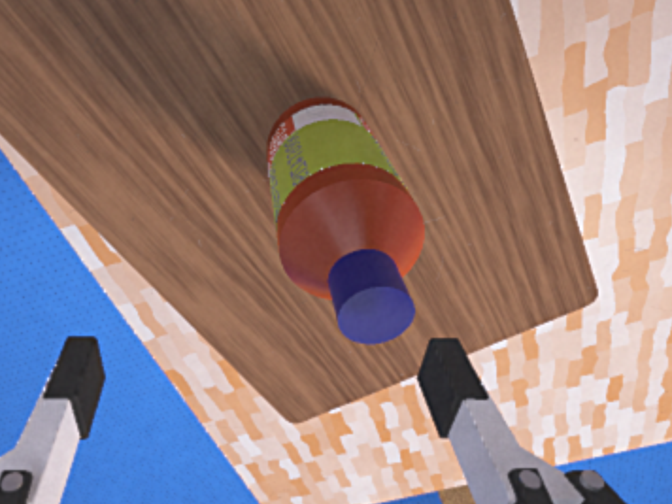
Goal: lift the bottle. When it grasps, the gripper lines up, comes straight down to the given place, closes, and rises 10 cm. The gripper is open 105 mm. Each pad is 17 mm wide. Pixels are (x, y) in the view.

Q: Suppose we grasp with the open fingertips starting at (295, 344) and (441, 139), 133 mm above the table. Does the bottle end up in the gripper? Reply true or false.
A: true
